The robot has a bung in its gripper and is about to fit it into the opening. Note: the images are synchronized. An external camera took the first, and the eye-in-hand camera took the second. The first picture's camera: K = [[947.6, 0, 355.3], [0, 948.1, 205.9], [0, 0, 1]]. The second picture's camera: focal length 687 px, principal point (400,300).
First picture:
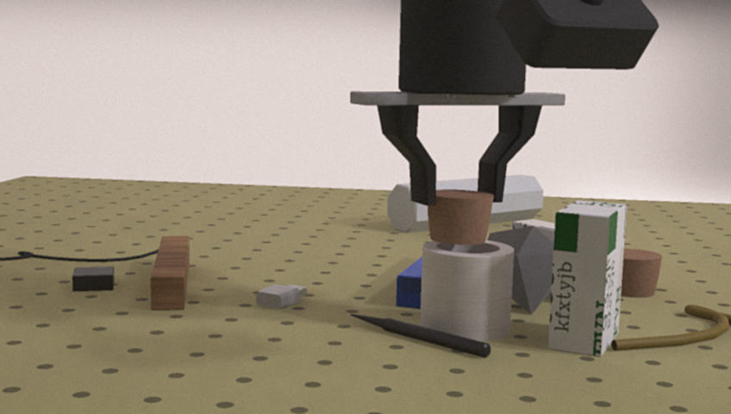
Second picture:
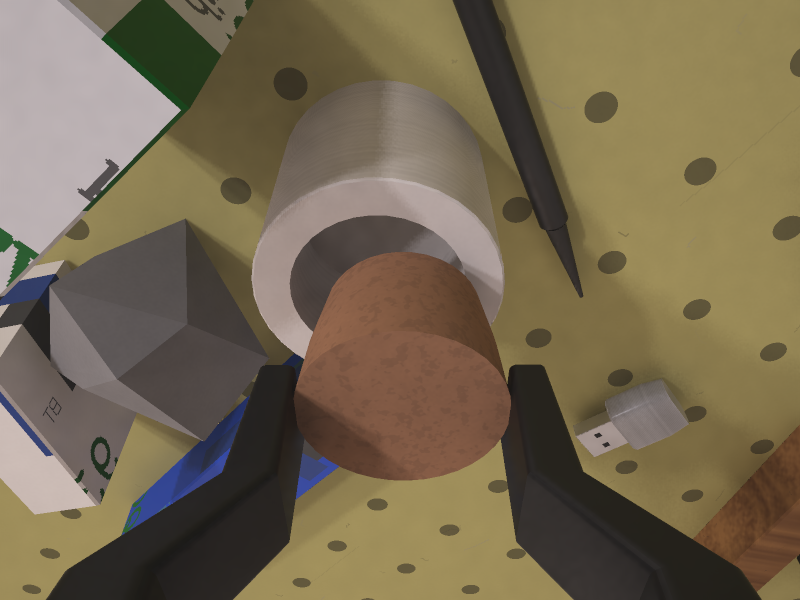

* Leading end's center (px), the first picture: (457,239)
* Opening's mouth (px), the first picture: (468,247)
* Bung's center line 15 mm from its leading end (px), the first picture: (459,210)
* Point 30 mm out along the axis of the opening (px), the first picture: (470,187)
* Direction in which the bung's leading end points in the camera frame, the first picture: [-0.03, 0.99, 0.15]
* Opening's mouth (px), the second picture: (378,291)
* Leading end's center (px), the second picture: (403,315)
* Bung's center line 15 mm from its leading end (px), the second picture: (402,375)
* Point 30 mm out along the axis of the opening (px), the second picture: (373,416)
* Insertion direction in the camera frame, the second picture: [0.00, -0.62, 0.78]
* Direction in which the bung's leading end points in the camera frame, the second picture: [0.01, -0.62, 0.78]
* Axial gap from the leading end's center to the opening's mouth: 3.5 mm
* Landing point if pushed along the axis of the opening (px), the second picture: (403,303)
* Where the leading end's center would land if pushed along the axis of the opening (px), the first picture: (457,246)

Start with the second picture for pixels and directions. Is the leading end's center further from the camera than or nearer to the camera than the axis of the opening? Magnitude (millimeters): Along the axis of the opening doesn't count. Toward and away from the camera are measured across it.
2.7 mm further

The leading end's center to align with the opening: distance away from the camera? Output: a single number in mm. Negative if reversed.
-2.7

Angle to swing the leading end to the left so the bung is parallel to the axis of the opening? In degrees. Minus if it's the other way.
1

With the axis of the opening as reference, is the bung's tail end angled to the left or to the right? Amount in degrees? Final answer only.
1° left

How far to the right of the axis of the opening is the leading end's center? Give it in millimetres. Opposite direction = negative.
4.6

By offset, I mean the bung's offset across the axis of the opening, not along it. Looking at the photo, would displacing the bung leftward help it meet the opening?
Yes
